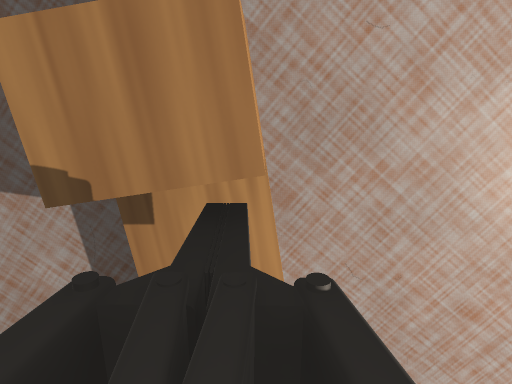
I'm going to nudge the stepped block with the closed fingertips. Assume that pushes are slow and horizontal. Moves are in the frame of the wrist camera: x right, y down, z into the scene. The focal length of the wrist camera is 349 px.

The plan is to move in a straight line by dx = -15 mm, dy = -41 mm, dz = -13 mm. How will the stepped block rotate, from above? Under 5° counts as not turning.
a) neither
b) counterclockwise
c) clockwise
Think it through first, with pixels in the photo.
The push goes from (227, 233) to (172, 99).
In the photo, it goes mostly up.
The center of mass is at (180, 156). Projected to the push's height, it's at (170, 166).
The push's line passes right of the center of mass.
Pushing up, right of the center of mass, turns it counterclockwise.
Answer: b

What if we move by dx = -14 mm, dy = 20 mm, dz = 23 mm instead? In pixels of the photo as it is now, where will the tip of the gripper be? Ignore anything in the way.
(197, 276)
